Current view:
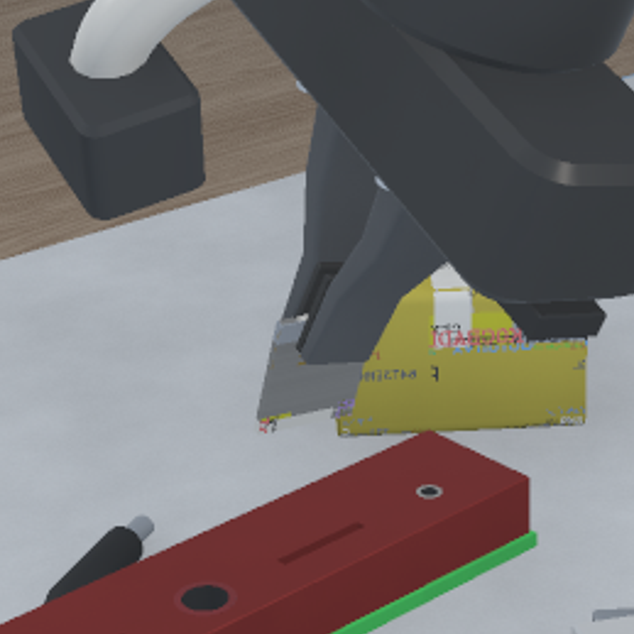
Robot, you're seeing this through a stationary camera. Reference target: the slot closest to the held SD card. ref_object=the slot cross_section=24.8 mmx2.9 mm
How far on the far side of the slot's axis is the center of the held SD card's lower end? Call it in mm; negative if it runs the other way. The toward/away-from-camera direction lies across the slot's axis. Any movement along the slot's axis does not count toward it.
1.9
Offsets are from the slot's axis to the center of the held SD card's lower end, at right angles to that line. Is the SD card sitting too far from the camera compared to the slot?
Yes
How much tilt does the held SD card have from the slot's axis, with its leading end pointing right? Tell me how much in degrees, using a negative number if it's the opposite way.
-12
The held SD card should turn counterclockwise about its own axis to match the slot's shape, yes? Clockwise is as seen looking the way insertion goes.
yes
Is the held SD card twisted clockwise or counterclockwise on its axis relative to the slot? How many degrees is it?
clockwise, 12 degrees
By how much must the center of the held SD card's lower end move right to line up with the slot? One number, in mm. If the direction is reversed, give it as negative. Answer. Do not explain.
3.1
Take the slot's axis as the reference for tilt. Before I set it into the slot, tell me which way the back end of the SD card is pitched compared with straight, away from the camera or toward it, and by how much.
Toward the camera by 15°
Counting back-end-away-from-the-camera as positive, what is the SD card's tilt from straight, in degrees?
-15 degrees
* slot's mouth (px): (321, 543)
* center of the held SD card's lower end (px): (302, 422)
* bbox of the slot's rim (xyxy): [276, 521, 365, 564]
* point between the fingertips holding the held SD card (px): (323, 343)
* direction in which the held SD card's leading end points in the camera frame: [-0.14, 0.76, 0.63]
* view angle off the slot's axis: 59 degrees
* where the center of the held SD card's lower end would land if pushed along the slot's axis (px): (307, 539)
